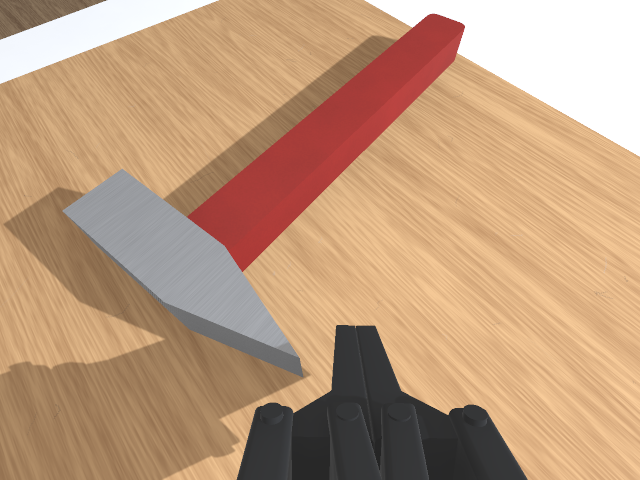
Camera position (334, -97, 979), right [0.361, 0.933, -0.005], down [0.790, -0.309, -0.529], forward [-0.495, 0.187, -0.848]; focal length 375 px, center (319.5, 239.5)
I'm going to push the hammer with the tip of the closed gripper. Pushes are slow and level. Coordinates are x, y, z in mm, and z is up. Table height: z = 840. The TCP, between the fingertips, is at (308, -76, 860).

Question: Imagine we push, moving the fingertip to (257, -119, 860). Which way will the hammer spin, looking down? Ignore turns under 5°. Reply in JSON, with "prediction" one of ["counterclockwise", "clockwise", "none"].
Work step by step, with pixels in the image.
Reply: The push goes from (354, 354) to (189, 264).
In the image, it goes mostly left.
The center of mass is at (200, 243). Projected to the push's height, it's at (195, 234).
The push's line passes below the center of mass.
Pushing left, below the center of mass, turns it clockwise.
Answer: {"prediction": "clockwise"}

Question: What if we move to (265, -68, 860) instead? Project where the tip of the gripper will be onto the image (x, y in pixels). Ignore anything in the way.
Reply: (327, 239)
